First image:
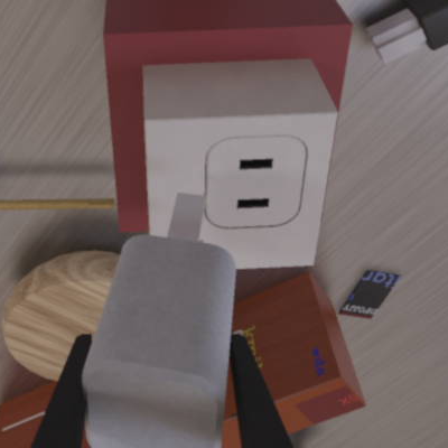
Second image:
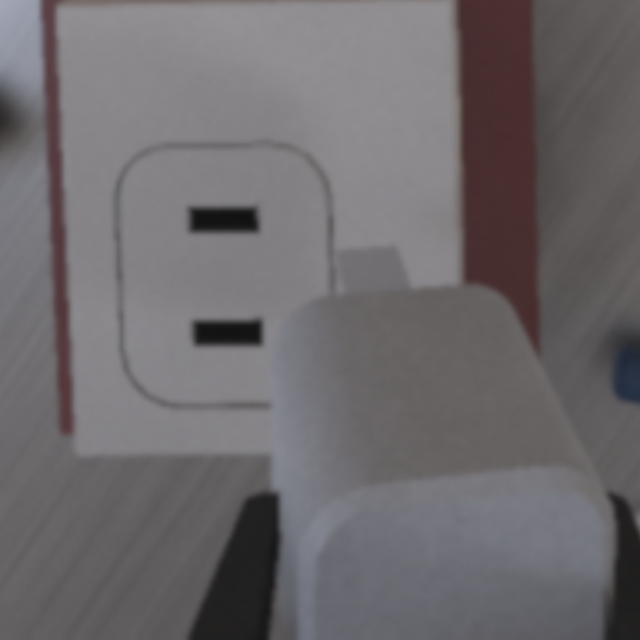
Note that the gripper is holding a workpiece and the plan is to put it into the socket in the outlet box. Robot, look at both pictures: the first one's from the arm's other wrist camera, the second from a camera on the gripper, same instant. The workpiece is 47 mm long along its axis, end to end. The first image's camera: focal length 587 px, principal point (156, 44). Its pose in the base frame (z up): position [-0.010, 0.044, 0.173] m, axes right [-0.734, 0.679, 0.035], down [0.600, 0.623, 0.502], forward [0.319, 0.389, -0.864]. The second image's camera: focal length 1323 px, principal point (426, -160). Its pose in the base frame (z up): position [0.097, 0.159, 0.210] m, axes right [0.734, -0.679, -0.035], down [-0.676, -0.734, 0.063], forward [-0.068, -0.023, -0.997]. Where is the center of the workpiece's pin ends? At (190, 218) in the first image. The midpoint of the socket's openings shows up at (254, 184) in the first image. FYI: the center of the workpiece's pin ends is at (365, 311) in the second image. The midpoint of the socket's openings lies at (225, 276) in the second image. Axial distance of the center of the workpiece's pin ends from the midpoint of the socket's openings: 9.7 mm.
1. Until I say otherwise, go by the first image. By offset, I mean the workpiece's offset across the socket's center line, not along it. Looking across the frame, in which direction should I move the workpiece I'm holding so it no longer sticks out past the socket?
To the right.

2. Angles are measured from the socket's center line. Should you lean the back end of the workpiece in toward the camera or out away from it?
away

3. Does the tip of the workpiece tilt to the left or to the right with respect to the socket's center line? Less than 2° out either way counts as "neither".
Right

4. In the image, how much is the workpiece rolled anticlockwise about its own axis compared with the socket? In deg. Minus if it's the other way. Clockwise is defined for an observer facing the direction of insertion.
-2
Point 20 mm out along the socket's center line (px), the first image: (271, 251)
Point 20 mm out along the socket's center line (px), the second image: (186, 359)
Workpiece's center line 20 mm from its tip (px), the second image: (396, 424)
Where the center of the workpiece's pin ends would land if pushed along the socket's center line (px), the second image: (372, 274)
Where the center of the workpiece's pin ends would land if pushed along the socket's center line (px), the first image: (187, 187)

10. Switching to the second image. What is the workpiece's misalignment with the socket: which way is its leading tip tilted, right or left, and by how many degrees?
Left, 13 degrees

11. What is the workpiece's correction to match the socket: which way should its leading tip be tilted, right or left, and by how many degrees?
Right, 13 degrees

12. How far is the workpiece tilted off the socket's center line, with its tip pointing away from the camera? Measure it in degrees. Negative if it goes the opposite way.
-1
